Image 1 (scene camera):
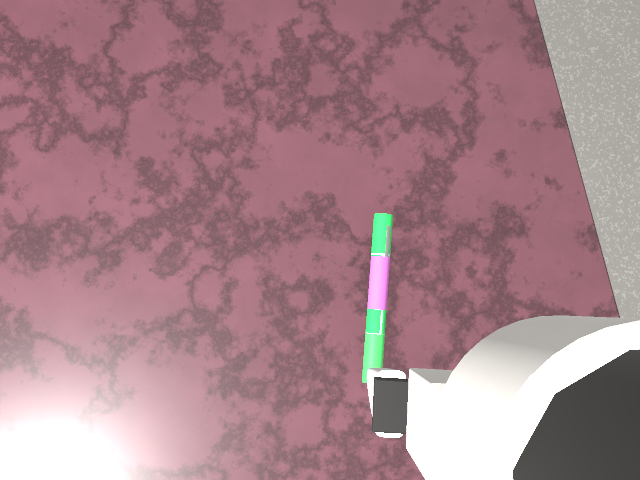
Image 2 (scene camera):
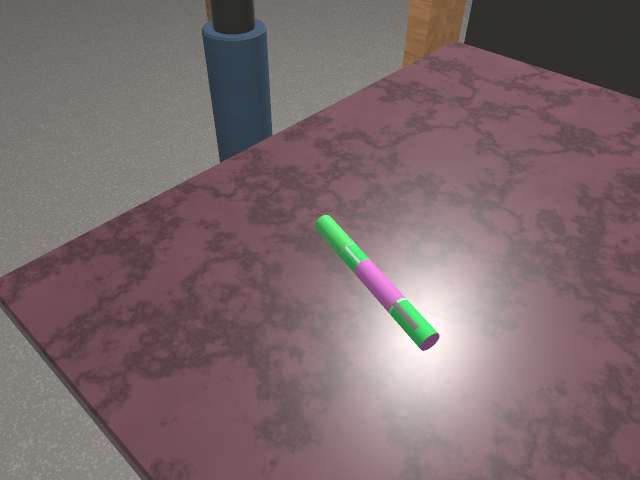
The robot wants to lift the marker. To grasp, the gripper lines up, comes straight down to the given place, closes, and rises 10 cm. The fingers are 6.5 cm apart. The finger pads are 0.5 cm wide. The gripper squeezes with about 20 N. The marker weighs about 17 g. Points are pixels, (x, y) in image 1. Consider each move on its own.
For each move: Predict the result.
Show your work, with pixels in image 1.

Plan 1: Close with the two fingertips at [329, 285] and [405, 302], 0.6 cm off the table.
Way in: clear.
The fingers overlap it by 1.0 cm from their tips.
Width at the pads: 1.6 cm
Once gripped, the pads press on it about 5° from head-on.
Weight: about 17 g
Center of mass: [377, 298], 0.2 cm horizontally from the middle of where it's gripped
The pads can hold that.
Answer: It's held firmly, and lifts cleanly.

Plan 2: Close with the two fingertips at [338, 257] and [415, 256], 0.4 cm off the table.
Way in: clear.
The fingers overlap it by 1.2 cm from their tips.
Width at the pads: 1.5 cm
Once gripped, the pads press on it head-on.
Weight: about 17 g
Center of mass: [377, 298], 3.5 cm horizontally from the middle of where it's gripped
The pads can hold that.
Answer: It's held firmly, and lifts cleanly.

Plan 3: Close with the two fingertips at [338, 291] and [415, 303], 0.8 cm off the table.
Way in: clear.
The fingers overlap it by 0.8 cm from their tips.
Width at the pads: 1.5 cm
Once gripped, the pads press on it about 5° from head-on.
Weight: about 17 g
Center of mass: [377, 298], 0.1 cm horizontally from the middle of where it's gripped
The pads can hold that.
Answer: It's held firmly, and lifts cleanly.

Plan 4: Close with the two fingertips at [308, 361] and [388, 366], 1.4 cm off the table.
Way in: clear.
The fingers overlap it by 0.3 cm from their tips.
They only catch its edge, so the first finger pushes it aside.
Answer: A finger catches its edge, and pushes it aside.

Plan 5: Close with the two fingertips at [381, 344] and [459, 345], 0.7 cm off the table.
Way in: a finger hits the marker at [375, 344].
Answer: A finger hits the marker on the way in.
